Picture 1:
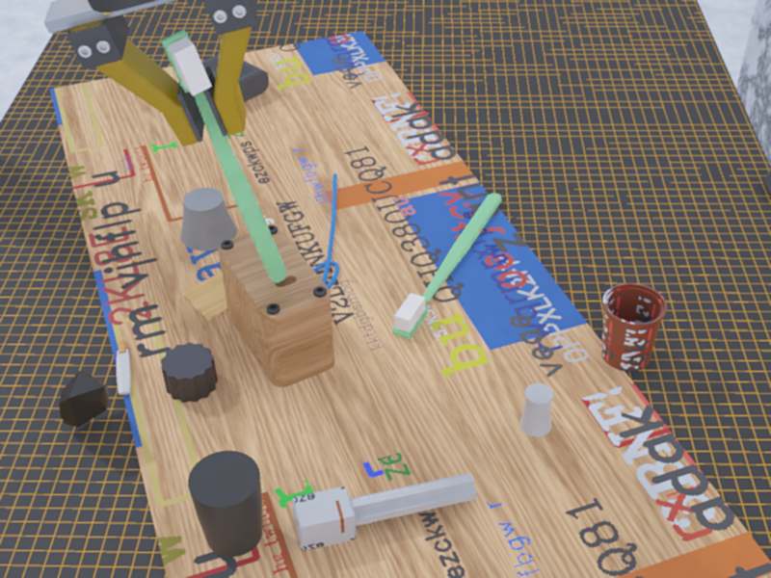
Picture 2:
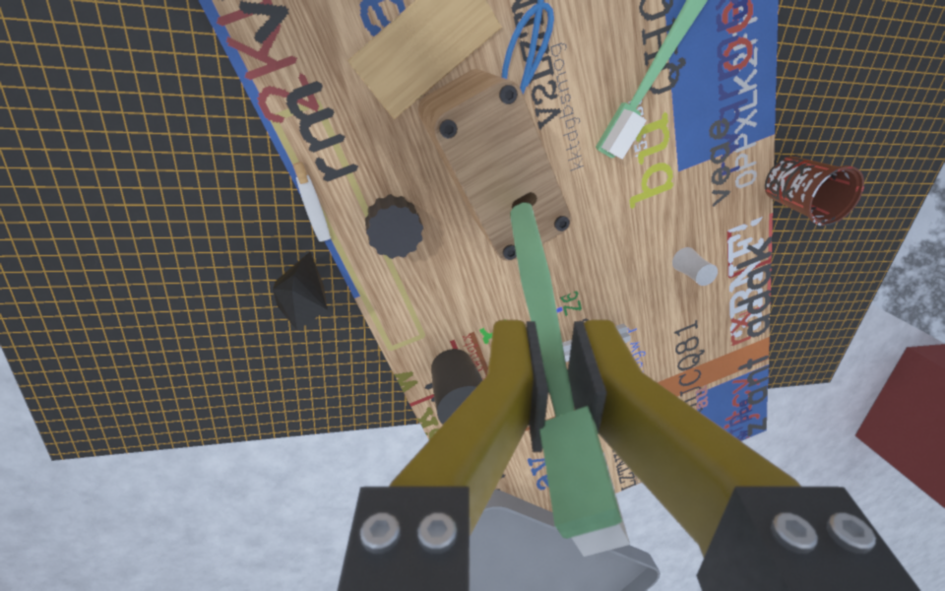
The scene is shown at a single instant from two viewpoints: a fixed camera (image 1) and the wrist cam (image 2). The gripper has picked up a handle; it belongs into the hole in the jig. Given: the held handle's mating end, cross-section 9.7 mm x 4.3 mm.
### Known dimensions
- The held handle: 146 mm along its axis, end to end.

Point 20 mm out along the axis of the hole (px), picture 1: (282,251)
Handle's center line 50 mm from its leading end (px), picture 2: (532,263)
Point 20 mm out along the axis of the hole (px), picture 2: (540,218)
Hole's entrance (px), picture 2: (524,202)
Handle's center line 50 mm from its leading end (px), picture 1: (248,206)
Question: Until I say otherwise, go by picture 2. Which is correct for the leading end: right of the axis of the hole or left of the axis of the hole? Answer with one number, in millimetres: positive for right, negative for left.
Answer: -3
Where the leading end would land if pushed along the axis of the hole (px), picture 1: (280,282)
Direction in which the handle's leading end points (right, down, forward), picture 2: [0.00, -0.53, 0.85]
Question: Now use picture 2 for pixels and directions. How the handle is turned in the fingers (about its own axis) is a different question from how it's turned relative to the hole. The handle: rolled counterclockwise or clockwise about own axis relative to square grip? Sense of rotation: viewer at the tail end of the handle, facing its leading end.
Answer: Counterclockwise
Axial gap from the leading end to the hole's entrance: 2 mm
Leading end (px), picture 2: (520,207)
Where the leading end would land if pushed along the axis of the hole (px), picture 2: (518,205)
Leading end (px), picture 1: (280,279)
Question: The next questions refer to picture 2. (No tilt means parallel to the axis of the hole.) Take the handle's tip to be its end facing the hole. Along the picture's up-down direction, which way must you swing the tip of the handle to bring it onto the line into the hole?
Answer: Downward
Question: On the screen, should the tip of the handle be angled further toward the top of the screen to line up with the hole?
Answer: No
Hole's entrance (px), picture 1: (285,281)
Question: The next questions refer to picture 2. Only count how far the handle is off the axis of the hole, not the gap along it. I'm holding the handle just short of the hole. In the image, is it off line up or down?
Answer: down
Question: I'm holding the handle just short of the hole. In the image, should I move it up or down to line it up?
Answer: up
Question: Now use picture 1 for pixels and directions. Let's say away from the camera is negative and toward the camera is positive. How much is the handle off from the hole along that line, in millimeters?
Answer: +1 mm
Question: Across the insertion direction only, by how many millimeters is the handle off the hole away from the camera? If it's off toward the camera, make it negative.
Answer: -1 mm
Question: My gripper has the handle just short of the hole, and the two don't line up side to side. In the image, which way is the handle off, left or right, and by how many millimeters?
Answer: Left, 3 mm
